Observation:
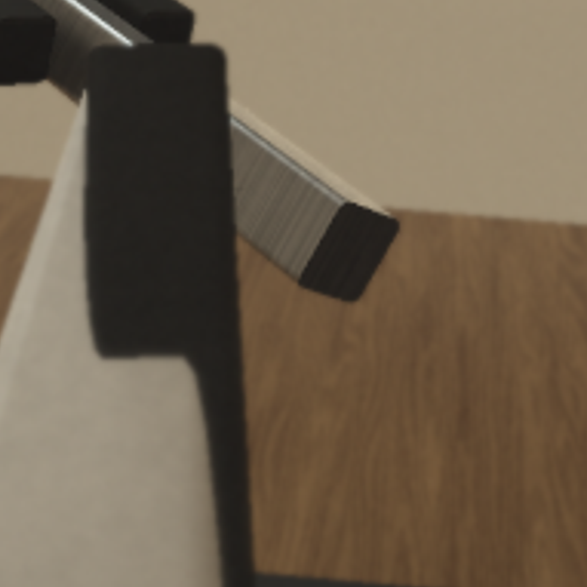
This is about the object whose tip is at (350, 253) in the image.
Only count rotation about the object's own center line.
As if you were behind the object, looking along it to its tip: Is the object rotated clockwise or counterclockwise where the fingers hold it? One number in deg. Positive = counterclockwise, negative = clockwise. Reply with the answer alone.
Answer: 22.0
